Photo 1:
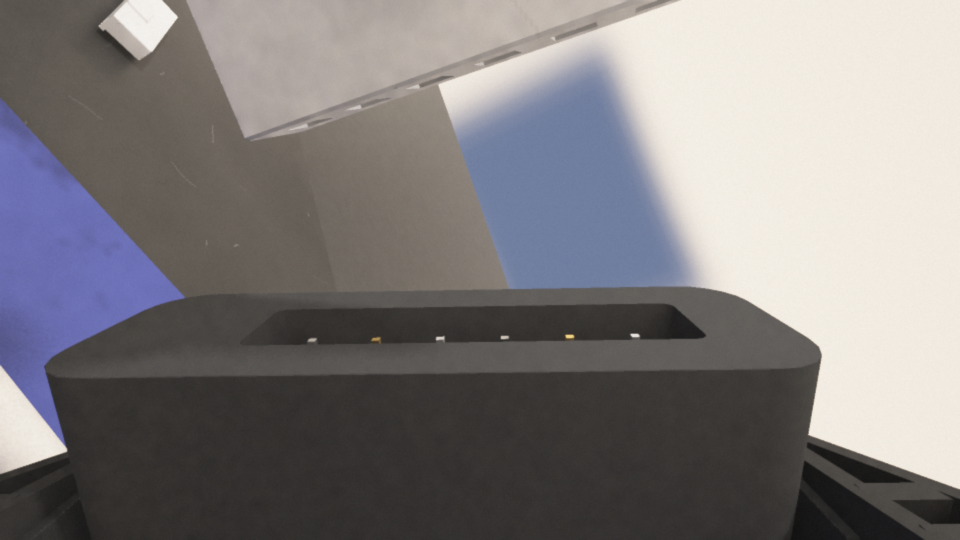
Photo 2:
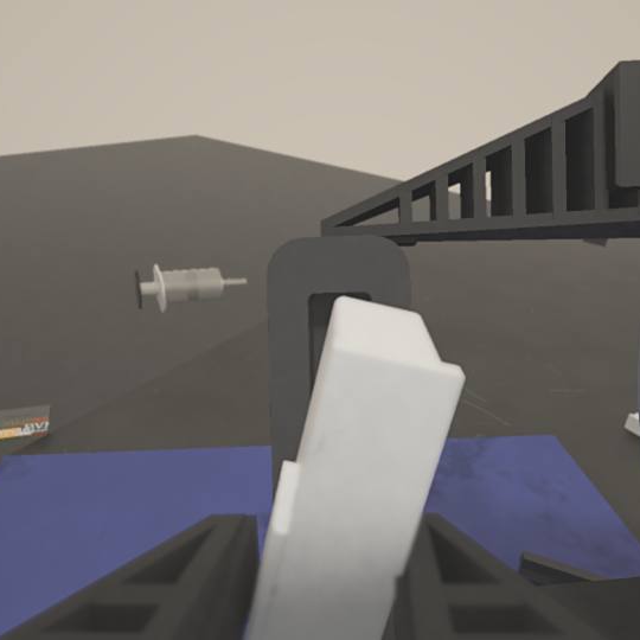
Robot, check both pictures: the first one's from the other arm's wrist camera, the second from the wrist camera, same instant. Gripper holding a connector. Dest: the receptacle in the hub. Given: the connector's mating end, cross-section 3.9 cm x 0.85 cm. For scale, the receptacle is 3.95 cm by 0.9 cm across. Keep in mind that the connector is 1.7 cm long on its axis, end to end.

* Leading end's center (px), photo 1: [463, 70]
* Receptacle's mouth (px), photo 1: [472, 322]
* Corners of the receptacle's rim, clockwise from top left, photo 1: [234, 345], [279, 309], [670, 303], [710, 338]
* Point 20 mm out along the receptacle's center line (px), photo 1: [465, 92]
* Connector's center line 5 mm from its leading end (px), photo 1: [444, 3]
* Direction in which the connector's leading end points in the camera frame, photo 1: [0.28, 0.92, 0.29]
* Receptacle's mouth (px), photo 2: [342, 431]
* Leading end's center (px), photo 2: [333, 479]
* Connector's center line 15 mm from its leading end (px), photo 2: [331, 583]
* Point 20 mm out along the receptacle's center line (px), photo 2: [332, 473]
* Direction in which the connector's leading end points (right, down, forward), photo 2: [0.00, -0.29, 0.96]
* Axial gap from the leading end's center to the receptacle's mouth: 21.6 mm
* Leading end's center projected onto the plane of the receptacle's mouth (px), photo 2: [344, 432]
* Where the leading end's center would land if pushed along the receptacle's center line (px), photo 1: [470, 323]

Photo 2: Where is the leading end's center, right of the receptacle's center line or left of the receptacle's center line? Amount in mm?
Right, 0.2 mm

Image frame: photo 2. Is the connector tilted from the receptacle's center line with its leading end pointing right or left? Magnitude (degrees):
Left, 3°

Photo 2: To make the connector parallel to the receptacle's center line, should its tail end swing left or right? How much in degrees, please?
Left, 3°

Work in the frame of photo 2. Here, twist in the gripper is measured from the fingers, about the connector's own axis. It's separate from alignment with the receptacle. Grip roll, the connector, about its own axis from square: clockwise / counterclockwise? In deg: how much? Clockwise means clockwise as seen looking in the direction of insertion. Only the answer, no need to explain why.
Clockwise, 15°

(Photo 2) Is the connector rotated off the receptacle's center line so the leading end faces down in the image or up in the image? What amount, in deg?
Up, 15°

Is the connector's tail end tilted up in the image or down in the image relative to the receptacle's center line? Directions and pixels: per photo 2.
Down

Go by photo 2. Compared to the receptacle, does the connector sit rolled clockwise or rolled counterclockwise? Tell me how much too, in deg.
Clockwise, 15°

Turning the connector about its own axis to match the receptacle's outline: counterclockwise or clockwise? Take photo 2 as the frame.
Counterclockwise
